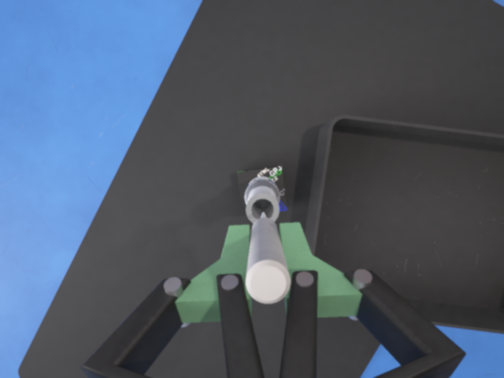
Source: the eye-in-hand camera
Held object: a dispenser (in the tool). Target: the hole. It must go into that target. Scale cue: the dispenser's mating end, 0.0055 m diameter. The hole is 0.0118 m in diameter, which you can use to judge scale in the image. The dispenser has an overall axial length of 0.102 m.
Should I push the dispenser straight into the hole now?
Yes. It's lined up and straight, so push it straight in.
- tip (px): (263, 213)
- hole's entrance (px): (262, 209)
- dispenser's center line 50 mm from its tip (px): (264, 233)
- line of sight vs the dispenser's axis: 8.4 deg
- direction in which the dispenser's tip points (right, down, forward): [0.01, -0.08, 1.00]
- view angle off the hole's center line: 8.4 deg

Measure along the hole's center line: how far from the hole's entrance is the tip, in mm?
Hard to tell from nearly end-on: roughly 3 to 22 mm. A look from the side would help.
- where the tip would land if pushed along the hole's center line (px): (263, 211)
